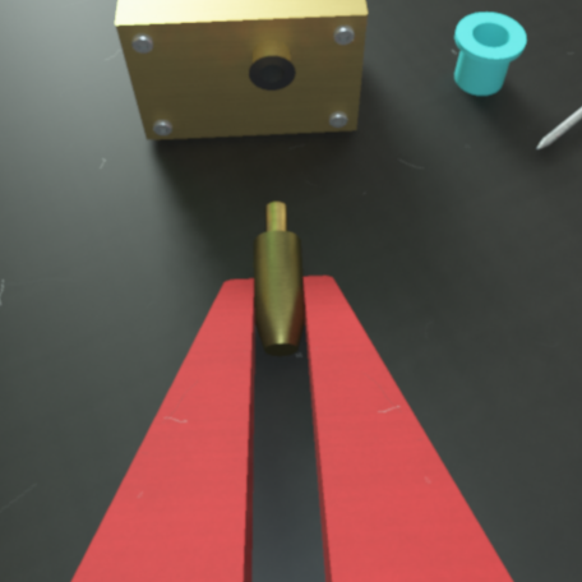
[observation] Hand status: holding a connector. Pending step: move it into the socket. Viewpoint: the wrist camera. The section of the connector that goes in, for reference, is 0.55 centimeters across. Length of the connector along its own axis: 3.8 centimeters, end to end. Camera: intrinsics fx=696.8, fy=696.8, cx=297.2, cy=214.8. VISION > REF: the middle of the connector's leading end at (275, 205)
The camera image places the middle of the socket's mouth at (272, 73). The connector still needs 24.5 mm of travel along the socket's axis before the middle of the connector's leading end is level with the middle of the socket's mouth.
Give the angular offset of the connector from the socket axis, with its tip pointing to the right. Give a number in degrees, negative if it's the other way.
+1

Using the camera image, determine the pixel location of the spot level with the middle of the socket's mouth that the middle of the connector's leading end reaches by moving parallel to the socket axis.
(272, 132)

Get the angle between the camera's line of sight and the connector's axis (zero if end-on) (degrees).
56

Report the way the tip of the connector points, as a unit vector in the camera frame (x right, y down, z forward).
[-0.05, -0.83, 0.55]

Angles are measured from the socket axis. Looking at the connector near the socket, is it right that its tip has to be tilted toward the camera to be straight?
No

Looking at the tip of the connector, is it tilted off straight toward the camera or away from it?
Toward

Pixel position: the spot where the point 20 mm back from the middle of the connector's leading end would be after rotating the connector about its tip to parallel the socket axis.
(279, 274)

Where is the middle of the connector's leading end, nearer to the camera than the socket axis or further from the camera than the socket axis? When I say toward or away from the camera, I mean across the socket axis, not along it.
further

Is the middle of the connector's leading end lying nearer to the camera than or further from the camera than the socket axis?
further
